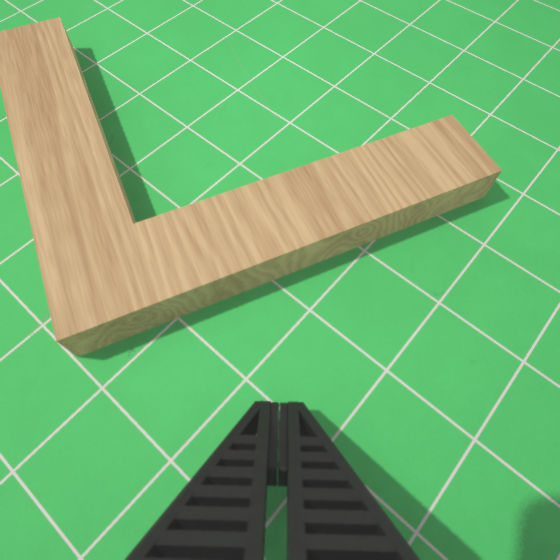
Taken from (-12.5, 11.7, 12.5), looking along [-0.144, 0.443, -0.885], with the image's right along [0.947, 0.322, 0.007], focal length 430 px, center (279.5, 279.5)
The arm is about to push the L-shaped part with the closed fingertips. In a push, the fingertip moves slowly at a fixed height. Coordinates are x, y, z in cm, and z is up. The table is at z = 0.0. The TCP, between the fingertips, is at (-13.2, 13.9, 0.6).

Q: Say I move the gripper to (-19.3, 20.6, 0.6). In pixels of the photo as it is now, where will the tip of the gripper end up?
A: (179, 173)

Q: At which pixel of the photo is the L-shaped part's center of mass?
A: (178, 179)

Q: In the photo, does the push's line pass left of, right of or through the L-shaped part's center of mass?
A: Through it

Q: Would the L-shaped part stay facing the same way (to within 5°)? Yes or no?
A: Yes
